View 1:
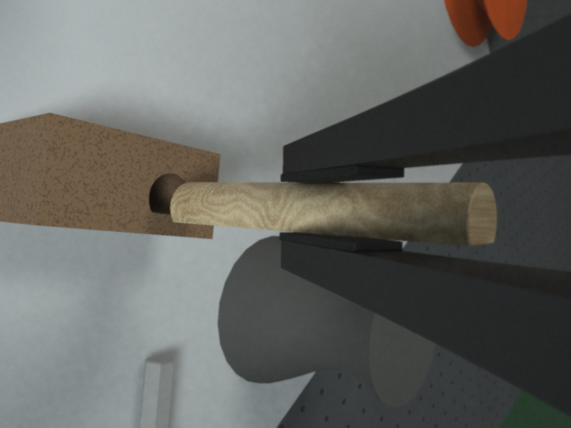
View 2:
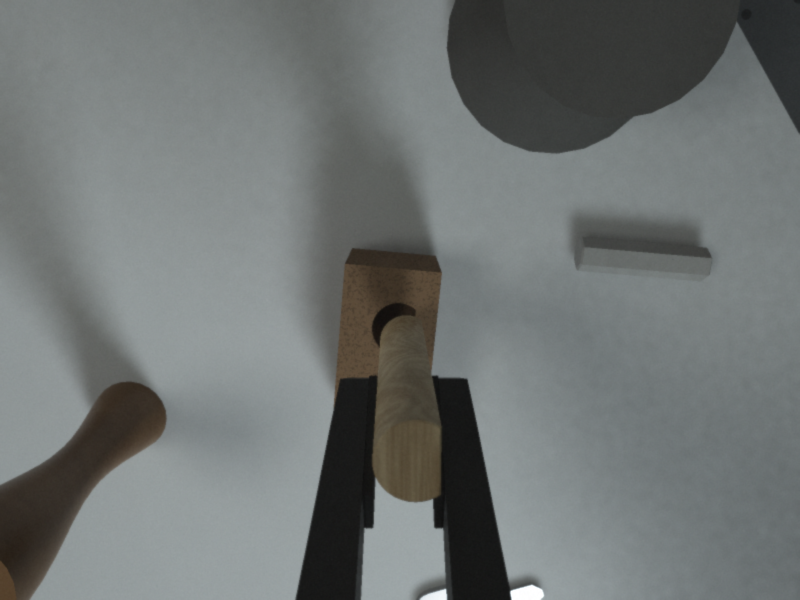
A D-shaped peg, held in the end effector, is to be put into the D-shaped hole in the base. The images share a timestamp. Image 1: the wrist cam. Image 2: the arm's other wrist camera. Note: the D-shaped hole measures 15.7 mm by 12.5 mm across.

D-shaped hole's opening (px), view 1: (171, 199)
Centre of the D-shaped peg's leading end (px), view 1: (190, 207)
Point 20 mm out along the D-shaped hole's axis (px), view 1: (213, 200)
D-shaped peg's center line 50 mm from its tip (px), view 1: (327, 214)
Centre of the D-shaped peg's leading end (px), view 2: (406, 340)
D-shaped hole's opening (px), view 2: (398, 328)
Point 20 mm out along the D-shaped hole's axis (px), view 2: (398, 346)
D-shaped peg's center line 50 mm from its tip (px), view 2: (410, 395)
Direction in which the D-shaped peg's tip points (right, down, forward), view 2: [-0.02, -0.19, 0.98]
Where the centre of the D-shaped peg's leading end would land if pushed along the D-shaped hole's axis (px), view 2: (405, 331)
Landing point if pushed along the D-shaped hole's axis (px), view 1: (168, 206)

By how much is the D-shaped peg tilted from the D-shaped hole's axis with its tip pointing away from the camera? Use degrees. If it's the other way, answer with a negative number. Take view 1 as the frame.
-1

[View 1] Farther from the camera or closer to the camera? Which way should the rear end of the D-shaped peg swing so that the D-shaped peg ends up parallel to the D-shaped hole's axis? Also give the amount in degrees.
Closer, 1°

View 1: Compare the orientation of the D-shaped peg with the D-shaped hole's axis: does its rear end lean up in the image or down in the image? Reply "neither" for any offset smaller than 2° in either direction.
neither

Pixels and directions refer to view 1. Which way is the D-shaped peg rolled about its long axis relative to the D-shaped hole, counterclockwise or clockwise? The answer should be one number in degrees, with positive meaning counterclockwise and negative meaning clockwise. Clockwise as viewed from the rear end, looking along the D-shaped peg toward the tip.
5

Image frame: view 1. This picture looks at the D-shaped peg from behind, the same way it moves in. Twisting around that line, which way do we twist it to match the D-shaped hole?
Clockwise.

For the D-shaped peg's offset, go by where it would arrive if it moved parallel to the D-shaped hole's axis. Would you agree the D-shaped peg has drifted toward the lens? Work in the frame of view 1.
Yes

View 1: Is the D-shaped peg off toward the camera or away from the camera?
toward the camera
